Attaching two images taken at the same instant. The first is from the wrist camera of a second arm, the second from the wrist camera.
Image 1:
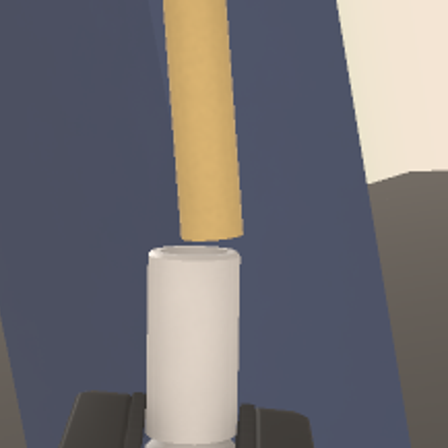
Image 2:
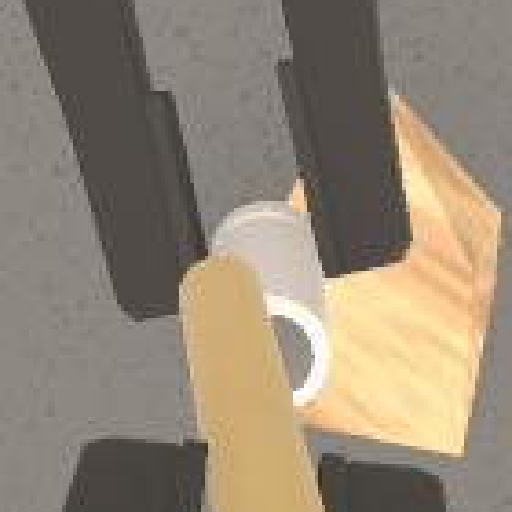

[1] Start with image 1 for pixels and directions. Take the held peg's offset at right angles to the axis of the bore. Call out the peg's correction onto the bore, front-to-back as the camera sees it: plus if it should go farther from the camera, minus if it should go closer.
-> +6.2 mm
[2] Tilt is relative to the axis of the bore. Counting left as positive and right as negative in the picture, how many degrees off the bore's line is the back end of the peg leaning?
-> 5°
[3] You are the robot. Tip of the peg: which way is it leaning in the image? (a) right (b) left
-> a
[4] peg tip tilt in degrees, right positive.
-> 5
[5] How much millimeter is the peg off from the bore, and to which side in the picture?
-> 1.7 mm to the right
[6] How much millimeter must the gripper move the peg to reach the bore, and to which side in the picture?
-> 1.7 mm to the left
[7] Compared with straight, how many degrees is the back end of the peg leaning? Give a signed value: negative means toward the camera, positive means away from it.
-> -2°
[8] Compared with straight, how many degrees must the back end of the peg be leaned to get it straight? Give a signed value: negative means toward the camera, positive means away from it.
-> +2°
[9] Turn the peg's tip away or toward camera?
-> toward
